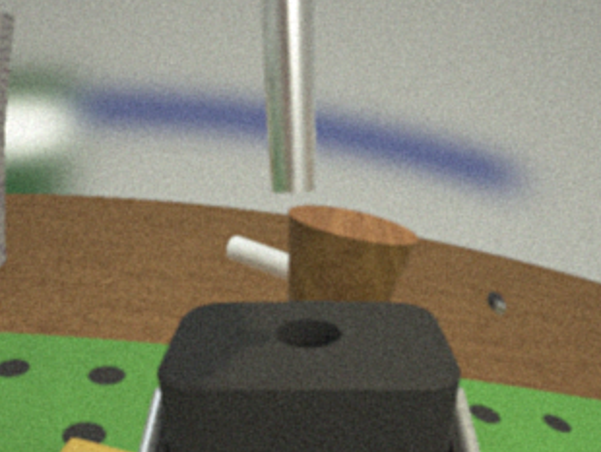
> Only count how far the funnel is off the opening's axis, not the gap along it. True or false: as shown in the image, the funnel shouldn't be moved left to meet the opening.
True
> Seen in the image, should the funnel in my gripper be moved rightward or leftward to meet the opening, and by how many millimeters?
Rightward, 2.2 mm
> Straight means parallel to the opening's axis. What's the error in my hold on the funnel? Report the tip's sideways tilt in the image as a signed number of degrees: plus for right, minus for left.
2°
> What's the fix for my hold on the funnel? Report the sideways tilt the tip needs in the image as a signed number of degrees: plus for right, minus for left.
-2°
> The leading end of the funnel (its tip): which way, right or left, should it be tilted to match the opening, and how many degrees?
Left, 2°
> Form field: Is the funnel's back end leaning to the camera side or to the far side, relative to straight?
The back end leans 4° to the far side.
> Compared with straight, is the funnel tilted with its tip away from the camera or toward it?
It's tilted with its tip toward the camera.
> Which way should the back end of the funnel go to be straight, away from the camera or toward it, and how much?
Toward the camera, 4 degrees.
